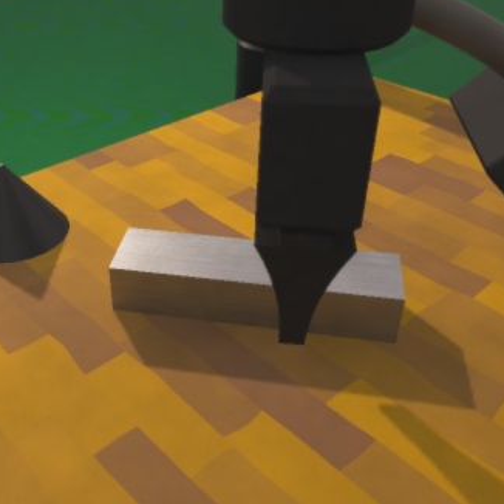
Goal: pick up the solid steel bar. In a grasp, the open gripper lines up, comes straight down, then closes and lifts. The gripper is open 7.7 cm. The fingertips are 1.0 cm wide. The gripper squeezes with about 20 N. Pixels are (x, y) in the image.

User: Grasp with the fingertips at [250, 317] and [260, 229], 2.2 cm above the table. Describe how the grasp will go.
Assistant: It's held firmly, and lifts cleanly.
